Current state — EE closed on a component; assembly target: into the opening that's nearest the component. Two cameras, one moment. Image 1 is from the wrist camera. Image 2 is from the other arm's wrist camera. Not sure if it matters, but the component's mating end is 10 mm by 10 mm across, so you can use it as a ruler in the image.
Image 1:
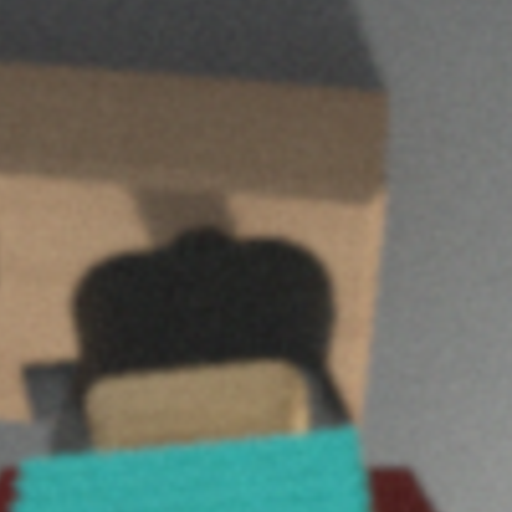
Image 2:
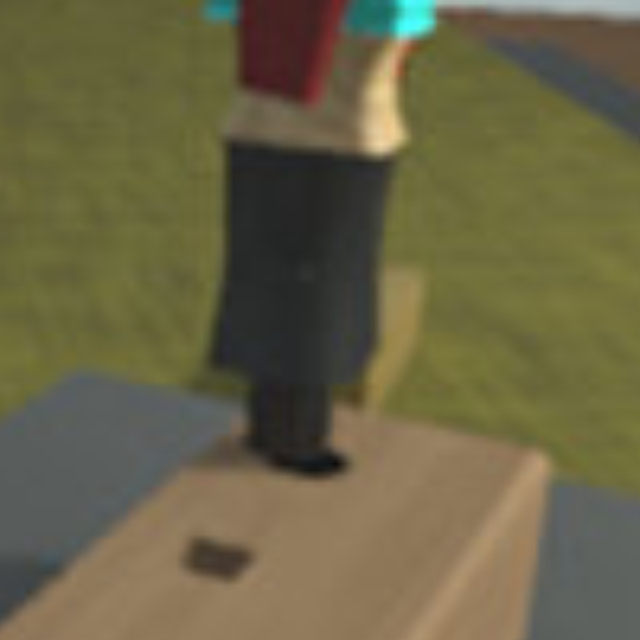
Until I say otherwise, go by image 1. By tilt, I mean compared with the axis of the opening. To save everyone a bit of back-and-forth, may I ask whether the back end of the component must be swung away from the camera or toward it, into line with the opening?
Away

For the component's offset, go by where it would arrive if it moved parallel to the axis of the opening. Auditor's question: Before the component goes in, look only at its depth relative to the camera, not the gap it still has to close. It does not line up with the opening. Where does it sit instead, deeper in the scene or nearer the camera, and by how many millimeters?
Nearer the camera, 2.9 mm

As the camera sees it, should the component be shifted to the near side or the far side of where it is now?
the far side

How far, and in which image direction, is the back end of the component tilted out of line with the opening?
6° to the right

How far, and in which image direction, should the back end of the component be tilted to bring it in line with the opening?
6° to the left
